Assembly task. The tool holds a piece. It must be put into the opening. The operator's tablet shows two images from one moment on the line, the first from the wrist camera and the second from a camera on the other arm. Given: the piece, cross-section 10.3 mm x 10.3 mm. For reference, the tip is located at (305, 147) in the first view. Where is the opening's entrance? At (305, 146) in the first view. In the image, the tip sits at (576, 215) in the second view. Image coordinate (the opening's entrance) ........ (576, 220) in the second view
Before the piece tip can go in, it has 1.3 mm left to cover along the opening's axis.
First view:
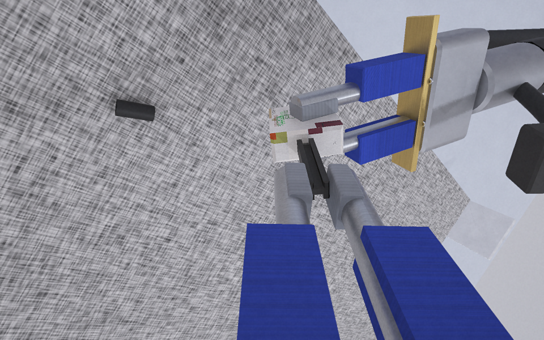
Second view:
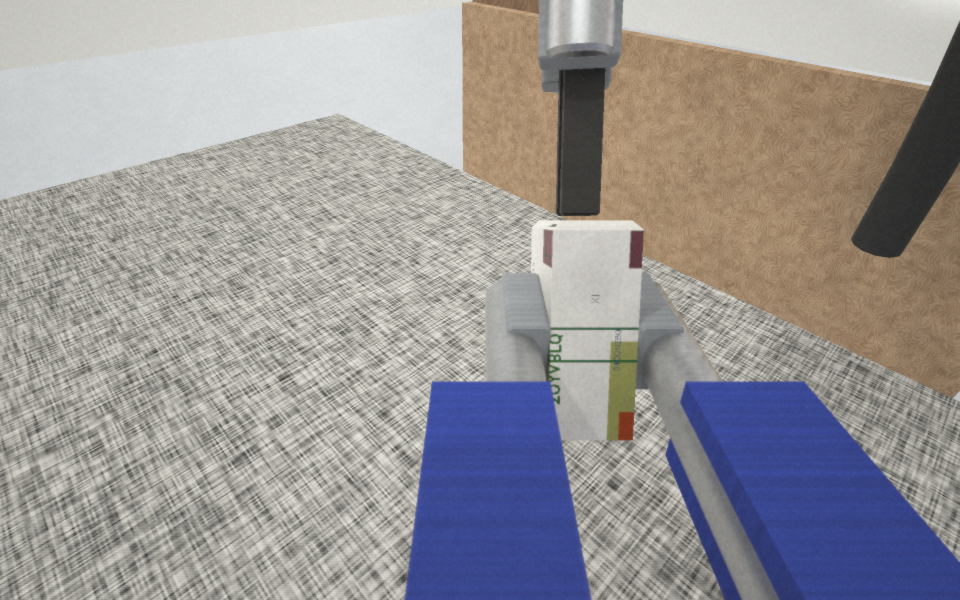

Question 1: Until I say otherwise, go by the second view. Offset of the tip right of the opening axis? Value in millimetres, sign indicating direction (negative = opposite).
0
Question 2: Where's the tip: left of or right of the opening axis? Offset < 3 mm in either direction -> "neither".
neither
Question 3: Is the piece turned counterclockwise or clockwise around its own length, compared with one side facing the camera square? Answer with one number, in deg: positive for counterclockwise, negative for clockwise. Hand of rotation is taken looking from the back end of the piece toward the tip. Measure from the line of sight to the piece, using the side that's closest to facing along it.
11.0
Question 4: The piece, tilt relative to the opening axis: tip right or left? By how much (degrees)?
0.0°
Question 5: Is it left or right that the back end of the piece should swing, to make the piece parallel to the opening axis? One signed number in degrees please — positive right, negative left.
0.0
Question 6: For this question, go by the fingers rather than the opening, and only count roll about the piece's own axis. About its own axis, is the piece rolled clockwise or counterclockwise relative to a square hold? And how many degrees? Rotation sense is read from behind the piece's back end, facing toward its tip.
9.1° counterclockwise
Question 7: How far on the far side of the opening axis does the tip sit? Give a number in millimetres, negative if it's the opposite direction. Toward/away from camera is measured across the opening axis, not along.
0
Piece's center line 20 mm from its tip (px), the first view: (310, 162)
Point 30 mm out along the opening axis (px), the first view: (312, 169)
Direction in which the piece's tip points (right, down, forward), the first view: [-0.02, -0.49, 0.87]
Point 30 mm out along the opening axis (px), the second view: (580, 107)
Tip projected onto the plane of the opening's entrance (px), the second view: (576, 220)
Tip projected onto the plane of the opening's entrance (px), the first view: (305, 146)
